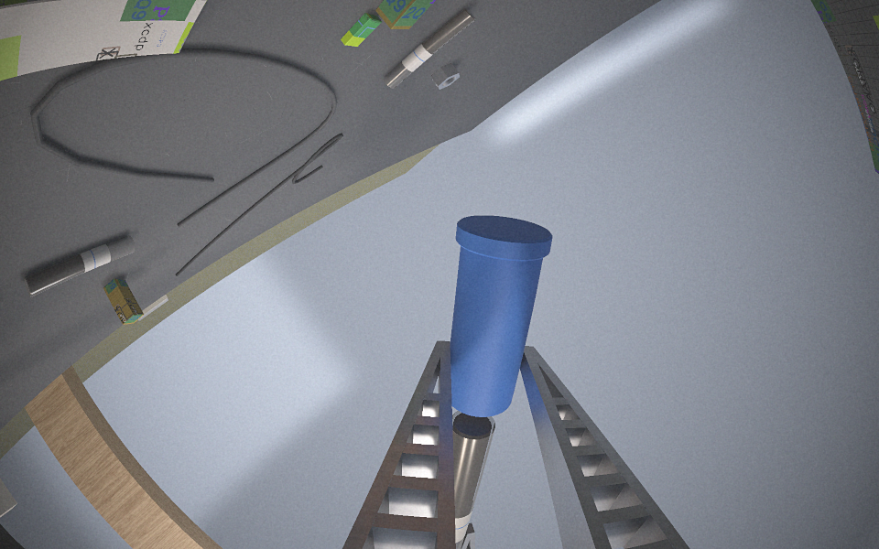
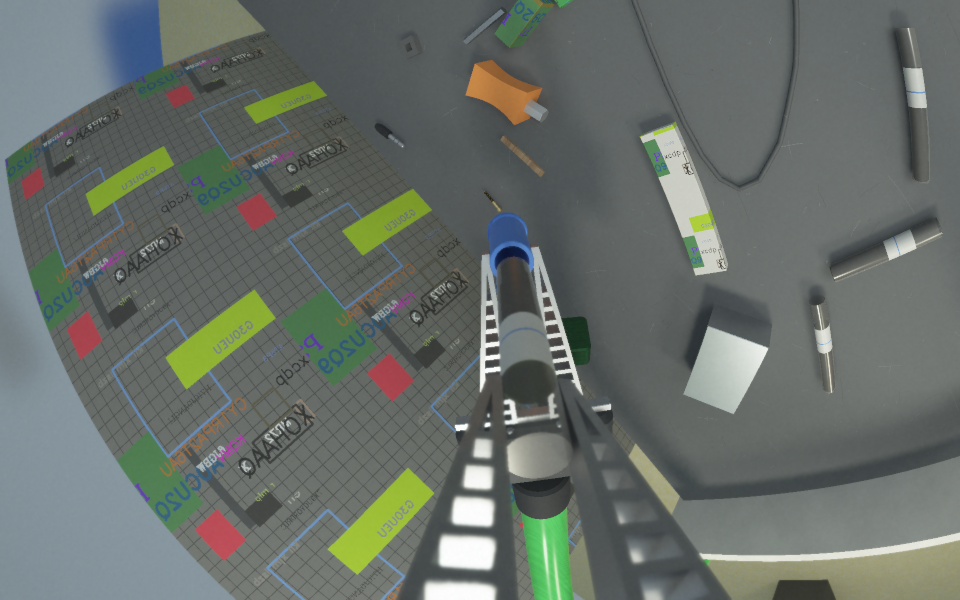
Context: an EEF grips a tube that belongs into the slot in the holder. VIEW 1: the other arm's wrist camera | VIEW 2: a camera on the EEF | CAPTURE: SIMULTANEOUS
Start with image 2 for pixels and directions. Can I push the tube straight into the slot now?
Yes. It's lined up and straight, so push it straight in.
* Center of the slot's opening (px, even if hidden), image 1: (478, 394)
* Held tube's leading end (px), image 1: (473, 421)
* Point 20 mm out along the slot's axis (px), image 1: (470, 434)
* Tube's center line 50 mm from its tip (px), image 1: (457, 496)
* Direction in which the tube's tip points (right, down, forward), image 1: [0.08, -0.92, -0.37]
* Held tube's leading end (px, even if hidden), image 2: (513, 272)
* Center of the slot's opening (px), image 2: (511, 262)
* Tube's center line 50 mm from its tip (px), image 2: (520, 324)
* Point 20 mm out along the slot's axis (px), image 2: (514, 278)
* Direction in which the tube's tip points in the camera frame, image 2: [0.02, -0.44, 0.90]
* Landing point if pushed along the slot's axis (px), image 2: (511, 262)
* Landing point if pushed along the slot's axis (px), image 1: (478, 394)
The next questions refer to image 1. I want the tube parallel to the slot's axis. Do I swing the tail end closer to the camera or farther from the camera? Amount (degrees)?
0.0°
